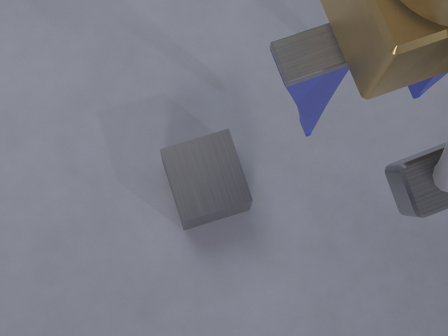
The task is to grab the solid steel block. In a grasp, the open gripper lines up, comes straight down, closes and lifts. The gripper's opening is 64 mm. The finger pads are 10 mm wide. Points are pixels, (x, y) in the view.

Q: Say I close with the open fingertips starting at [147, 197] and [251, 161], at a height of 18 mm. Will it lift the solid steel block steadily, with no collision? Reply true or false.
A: true
